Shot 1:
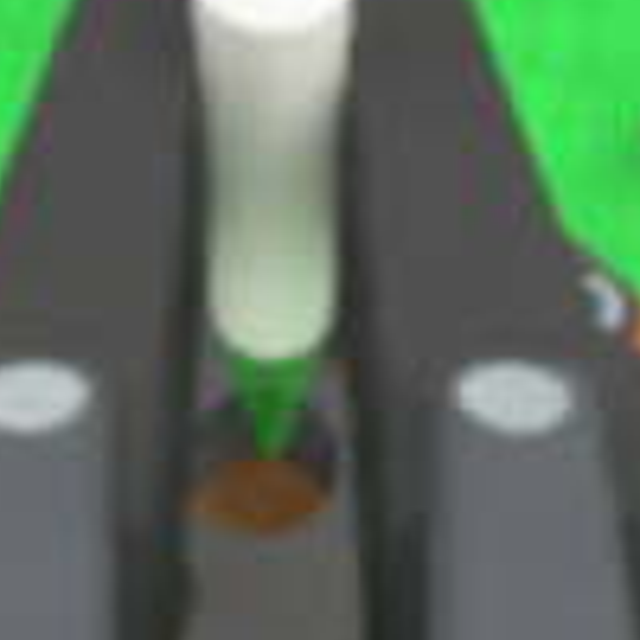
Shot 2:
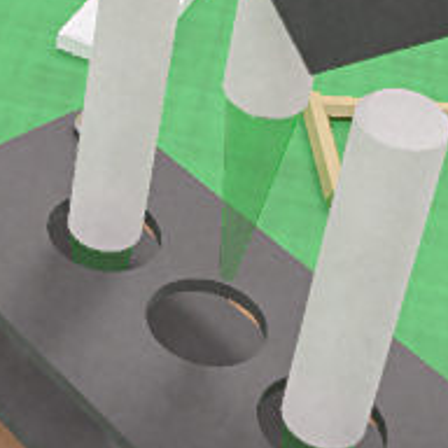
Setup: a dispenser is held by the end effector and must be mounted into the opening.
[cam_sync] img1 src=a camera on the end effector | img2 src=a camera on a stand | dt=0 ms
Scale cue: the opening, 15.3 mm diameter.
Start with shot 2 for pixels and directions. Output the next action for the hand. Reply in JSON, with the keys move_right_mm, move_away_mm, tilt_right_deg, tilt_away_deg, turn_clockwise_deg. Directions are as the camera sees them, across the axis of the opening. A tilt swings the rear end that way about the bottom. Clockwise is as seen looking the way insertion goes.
{"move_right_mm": -1.4, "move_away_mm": -1.1, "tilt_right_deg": 0, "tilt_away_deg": 0, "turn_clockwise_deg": 0}
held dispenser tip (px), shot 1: (272, 445)
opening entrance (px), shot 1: (262, 460)
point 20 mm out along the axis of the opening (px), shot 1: (261, 373)
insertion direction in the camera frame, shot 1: [0.00, 0.61, 0.79]
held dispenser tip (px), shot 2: (227, 276)
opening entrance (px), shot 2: (206, 321)
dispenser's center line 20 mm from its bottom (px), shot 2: (252, 154)
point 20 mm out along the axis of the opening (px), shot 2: (230, 203)
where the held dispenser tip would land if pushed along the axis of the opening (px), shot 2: (218, 317)
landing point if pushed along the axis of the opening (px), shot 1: (272, 474)
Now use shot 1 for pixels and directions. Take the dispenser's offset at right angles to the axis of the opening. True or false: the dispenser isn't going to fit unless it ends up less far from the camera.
False
